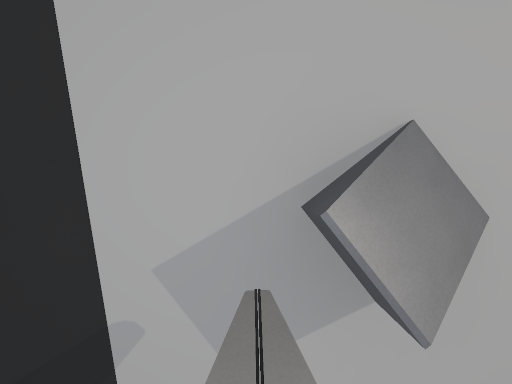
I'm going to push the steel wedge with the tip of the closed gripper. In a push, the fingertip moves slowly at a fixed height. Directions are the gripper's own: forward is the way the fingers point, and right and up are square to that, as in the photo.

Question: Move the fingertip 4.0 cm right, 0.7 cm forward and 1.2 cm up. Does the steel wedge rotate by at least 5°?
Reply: No.
